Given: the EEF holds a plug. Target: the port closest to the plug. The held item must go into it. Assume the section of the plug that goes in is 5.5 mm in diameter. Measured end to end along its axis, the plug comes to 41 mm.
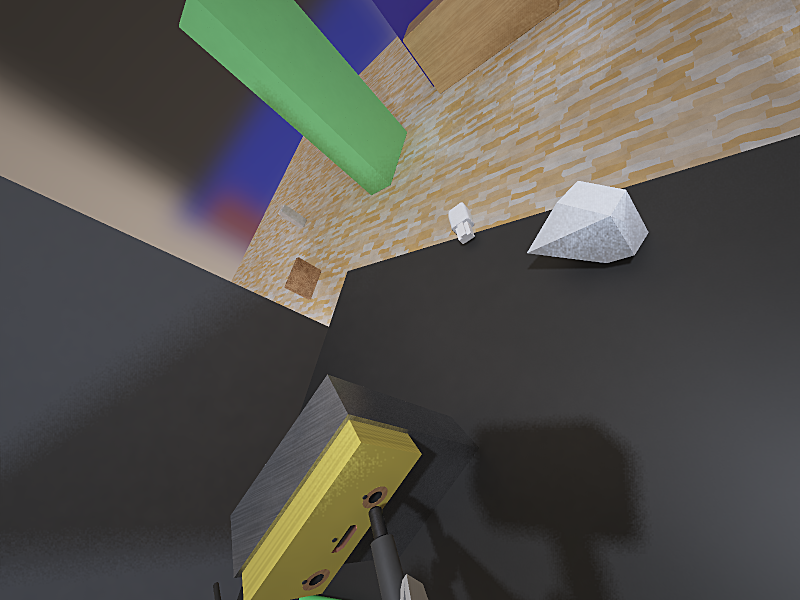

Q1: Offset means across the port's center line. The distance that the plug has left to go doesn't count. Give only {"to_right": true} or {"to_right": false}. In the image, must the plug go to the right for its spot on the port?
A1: {"to_right": true}
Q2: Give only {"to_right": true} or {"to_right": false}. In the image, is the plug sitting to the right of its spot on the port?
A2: {"to_right": false}
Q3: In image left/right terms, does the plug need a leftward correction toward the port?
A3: No
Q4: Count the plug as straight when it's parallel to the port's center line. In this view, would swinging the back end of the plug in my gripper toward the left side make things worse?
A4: Yes
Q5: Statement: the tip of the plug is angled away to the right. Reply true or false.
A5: true
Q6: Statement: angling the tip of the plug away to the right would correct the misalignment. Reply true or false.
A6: false
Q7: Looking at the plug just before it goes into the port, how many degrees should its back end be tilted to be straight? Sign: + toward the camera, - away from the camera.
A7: +8°
